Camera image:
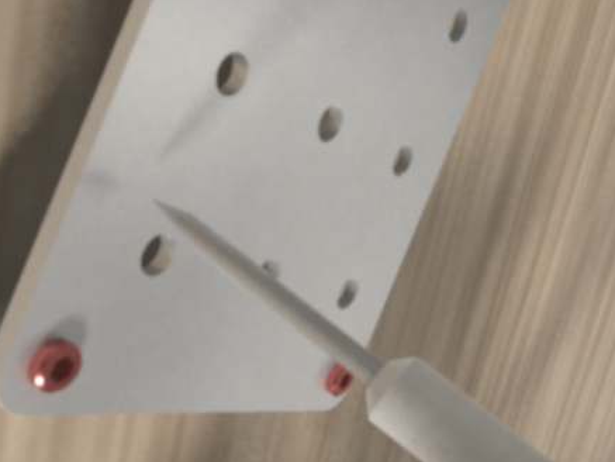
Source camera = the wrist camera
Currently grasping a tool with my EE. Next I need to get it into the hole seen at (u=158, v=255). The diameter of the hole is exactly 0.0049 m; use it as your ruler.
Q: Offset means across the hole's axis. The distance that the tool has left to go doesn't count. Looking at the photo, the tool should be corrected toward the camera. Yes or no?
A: No
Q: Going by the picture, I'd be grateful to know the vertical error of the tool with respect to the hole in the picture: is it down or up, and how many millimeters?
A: Up, 4.8 mm
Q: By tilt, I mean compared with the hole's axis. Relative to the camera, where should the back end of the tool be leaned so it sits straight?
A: Toward the camera
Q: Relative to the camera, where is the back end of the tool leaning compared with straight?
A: Away from the camera
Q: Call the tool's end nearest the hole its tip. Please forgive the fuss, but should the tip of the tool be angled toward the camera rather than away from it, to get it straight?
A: No
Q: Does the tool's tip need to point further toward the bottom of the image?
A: Yes
